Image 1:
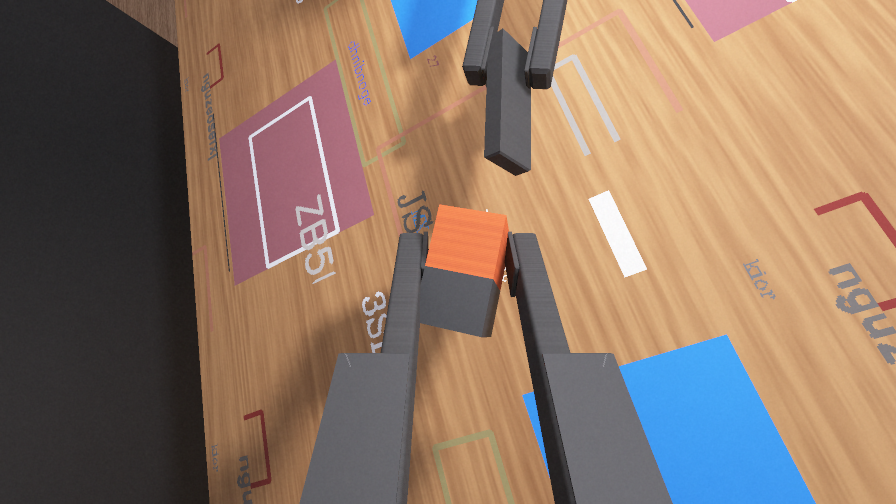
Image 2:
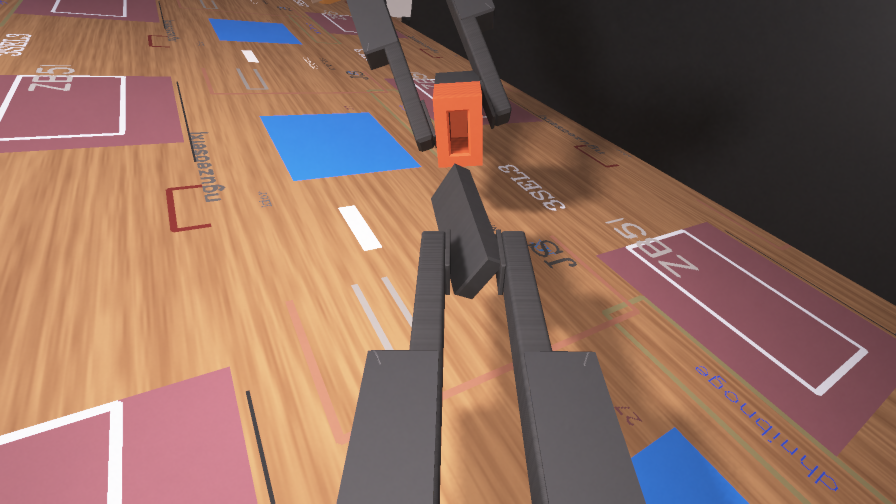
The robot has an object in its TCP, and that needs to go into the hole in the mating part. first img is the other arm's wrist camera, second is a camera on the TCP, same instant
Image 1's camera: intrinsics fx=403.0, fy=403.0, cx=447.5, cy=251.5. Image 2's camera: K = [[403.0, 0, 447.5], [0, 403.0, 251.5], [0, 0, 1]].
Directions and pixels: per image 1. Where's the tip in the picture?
[507, 165]

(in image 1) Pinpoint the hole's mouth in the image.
[478, 223]

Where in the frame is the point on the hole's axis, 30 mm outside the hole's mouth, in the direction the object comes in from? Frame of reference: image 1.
[493, 153]

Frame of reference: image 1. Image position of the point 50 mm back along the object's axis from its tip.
[509, 67]

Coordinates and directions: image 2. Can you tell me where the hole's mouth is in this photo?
[459, 134]

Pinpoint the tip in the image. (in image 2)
[449, 183]

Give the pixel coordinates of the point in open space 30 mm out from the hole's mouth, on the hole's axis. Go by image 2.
[459, 161]

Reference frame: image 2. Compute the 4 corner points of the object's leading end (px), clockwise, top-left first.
[454, 164], [467, 169], [444, 201], [432, 196]

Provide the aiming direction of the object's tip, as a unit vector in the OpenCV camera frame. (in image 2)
[-0.17, -0.68, 0.71]

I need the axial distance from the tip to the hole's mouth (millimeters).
30 mm

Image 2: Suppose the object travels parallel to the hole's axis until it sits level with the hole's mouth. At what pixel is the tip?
[450, 154]

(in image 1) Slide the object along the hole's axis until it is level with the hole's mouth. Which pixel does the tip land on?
[493, 233]

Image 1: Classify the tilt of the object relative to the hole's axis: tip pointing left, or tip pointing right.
Right

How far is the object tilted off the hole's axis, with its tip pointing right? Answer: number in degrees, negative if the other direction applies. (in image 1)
+9

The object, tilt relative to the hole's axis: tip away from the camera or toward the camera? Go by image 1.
Toward

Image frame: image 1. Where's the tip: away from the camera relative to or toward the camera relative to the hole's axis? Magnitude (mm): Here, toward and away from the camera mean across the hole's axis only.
Away, 10 mm

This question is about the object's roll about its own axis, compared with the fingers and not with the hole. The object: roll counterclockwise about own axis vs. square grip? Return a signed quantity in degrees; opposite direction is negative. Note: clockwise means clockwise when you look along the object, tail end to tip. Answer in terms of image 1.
-32

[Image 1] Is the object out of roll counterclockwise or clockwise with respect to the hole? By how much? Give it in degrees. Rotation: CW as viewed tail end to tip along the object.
Clockwise, 35 deg

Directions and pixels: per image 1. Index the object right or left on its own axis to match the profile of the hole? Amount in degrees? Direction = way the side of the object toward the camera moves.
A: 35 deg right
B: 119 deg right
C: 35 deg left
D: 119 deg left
A

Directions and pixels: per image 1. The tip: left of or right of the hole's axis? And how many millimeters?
Right, 7 mm

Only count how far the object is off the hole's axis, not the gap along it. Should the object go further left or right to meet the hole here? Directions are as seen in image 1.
left

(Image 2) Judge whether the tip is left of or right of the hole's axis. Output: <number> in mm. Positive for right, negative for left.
-5

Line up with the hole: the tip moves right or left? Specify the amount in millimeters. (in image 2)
Right, 5 mm
